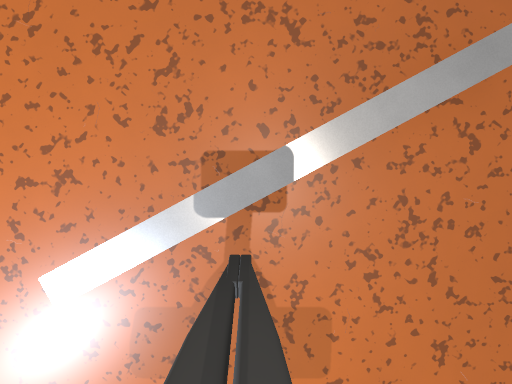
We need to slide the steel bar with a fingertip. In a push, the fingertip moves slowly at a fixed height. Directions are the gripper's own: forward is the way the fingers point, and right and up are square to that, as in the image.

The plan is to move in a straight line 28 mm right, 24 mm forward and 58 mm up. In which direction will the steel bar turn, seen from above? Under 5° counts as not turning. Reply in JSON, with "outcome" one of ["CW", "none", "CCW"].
{"outcome": "none"}
